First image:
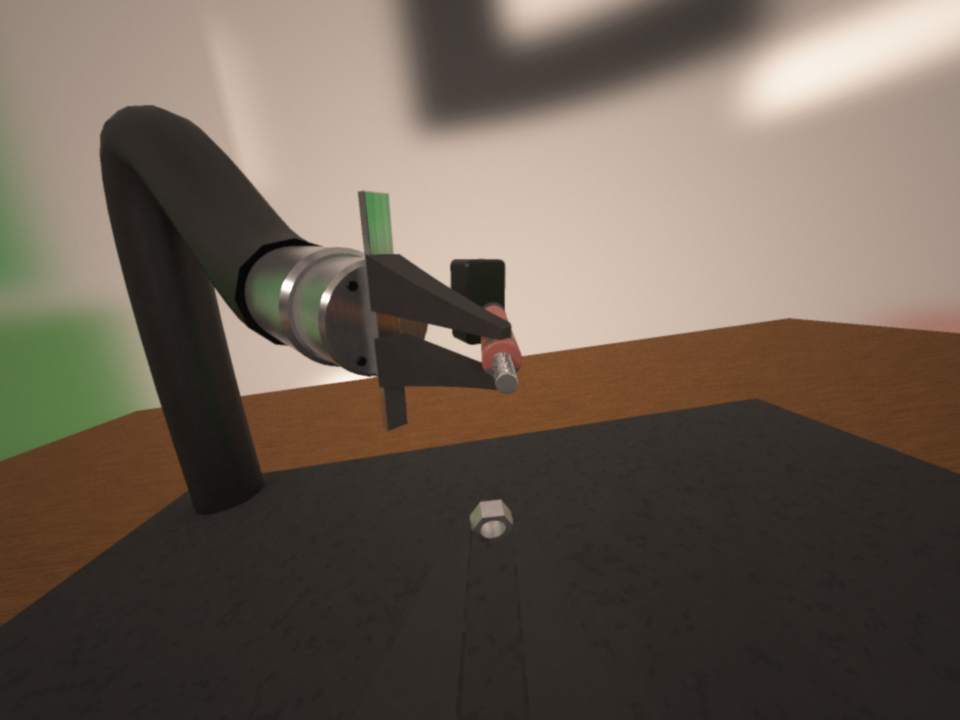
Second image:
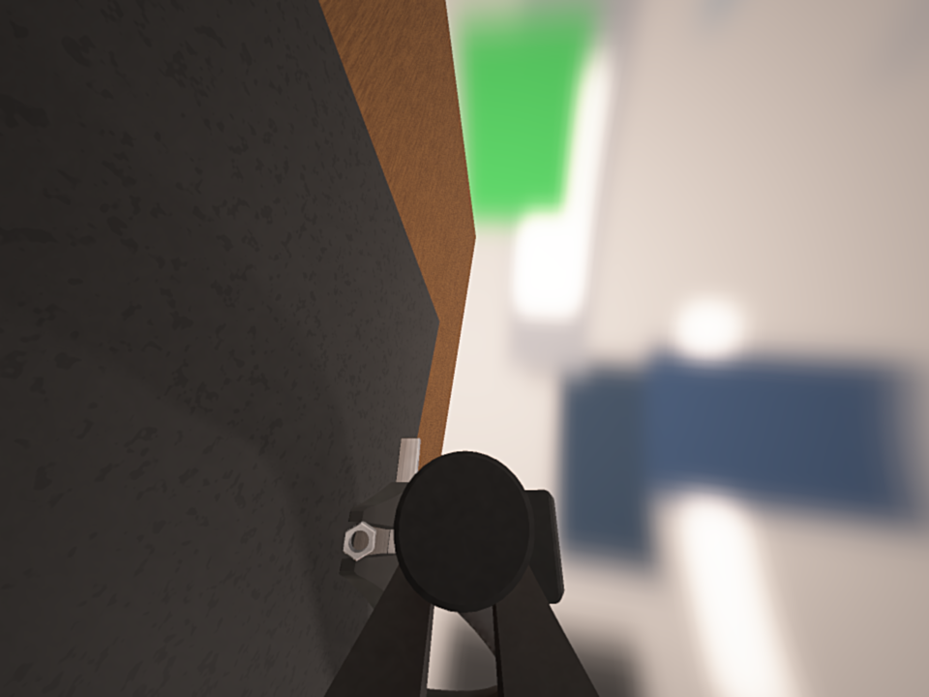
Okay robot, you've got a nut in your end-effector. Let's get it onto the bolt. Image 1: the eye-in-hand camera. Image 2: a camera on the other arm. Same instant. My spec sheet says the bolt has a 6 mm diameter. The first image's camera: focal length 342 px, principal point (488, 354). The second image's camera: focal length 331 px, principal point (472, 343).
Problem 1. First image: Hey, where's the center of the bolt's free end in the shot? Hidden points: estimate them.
(506, 383)
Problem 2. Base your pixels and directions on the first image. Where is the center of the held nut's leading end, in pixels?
(490, 512)
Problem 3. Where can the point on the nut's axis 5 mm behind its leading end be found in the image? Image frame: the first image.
(492, 529)
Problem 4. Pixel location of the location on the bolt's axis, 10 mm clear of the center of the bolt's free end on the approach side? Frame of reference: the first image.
(510, 401)
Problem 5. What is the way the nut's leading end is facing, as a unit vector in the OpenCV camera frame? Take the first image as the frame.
[-0.13, -0.44, 0.89]
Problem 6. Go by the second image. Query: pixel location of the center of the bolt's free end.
(464, 526)
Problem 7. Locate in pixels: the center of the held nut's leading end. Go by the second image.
(358, 541)
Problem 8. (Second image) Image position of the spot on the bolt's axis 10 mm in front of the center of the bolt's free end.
(464, 526)
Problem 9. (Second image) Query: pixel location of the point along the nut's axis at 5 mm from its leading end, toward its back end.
(360, 539)
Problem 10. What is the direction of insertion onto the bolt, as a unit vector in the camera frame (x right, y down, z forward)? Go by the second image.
[0.02, -0.49, -0.87]
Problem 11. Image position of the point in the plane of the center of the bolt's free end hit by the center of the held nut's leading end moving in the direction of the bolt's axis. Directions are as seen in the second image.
(353, 542)
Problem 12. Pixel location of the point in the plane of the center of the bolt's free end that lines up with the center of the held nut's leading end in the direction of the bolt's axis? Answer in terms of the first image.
(489, 497)
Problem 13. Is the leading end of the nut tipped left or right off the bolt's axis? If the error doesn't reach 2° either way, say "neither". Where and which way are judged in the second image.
Right
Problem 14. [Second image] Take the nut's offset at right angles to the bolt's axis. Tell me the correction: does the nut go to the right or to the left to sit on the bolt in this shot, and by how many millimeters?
To the right, 34.9 millimeters
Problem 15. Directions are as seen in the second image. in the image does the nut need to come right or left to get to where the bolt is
right
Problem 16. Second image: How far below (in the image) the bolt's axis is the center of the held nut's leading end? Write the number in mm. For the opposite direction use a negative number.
4.3
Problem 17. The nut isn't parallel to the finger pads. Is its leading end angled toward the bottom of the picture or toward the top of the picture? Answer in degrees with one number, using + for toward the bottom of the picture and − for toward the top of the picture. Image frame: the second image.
8
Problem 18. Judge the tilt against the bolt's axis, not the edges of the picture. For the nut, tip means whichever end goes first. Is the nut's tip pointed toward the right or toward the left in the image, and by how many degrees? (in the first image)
Toward the left, 5°
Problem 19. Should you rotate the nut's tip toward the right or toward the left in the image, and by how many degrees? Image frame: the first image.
Toward the right, 5°
